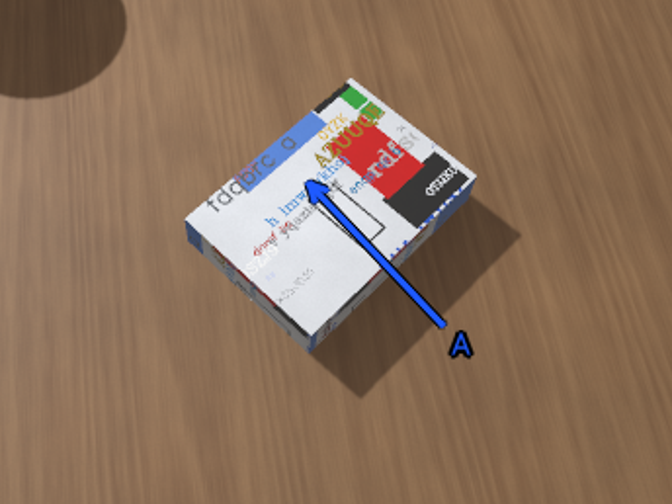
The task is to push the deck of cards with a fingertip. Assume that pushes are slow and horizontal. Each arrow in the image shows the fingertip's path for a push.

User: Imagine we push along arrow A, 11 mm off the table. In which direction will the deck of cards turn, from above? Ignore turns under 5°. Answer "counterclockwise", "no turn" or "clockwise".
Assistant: no turn
